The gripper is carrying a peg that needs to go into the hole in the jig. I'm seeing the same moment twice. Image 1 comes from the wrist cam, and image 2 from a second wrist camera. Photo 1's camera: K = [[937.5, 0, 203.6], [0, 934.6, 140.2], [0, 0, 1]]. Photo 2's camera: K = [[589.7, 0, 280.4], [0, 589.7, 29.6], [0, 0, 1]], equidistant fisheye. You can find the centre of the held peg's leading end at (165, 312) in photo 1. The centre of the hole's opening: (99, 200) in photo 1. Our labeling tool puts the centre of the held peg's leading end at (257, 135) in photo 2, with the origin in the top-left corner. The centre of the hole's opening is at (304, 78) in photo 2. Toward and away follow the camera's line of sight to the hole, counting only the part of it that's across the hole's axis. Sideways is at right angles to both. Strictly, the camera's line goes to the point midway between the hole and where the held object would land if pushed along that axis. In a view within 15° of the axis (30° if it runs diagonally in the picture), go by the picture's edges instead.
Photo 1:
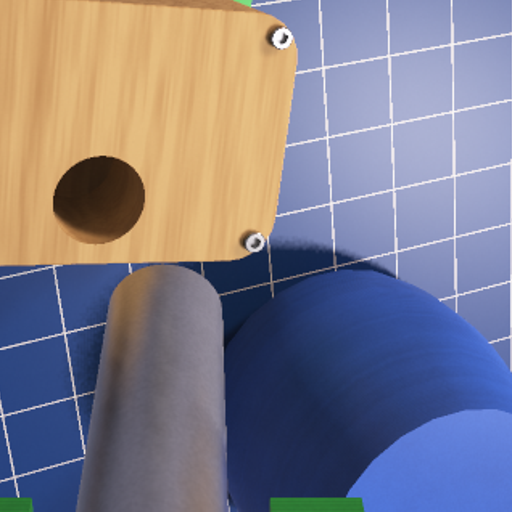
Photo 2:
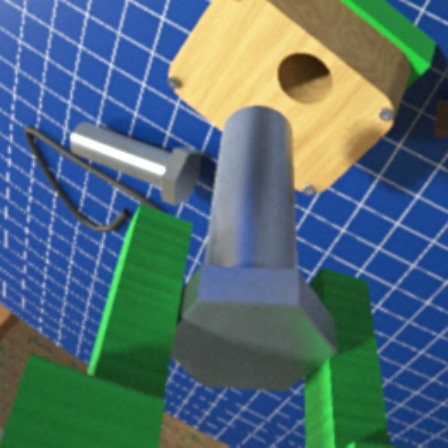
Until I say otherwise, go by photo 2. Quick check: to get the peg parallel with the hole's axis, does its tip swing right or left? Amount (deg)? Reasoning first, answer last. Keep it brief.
Tip at (257, 135)
50 mm back along its center line: (251, 253)
If it were straight, that would be at (181, 240)
The difference has a component of 63.5 px right
At about 4.18 px/mm, that's 63.5 / 4.18 = 15.2 mm
Its tail end leans asin(15.2 / 50) = 18° that way, so its tip points left
=> right, 18°
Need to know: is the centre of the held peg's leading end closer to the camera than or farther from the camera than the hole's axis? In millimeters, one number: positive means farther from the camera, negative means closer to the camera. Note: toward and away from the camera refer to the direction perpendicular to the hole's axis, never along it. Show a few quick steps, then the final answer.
Photo 2: tip at (257, 135), hole at (304, 78)
Photo 1: tip at (165, 312), hole at (99, 200)
Let g be the gap along the axis, d the offset away from photo 2's camera, and s the offset to the right in photo 2
s ≈ -2.1 mm
In photo 2 it looks 22.2 mm out along the axis: 0.54 g + 0.84 d + 0.01 s = 22.2
In photo 1 it looks 24.8 mm out along the axis: 0.39 g - 0.8 d - 0.46 s = 24.8
Solving: g = 49.8 mm, d = -5.5 mm
=> -5.5
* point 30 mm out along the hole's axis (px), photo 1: (130, 248)
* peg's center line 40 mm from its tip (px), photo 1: (155, 466)
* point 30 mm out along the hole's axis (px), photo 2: (277, 118)
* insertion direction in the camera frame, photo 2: [0.34, -0.37, 0.86]
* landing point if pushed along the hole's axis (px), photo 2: (306, 66)
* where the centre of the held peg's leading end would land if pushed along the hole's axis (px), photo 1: (108, 221)
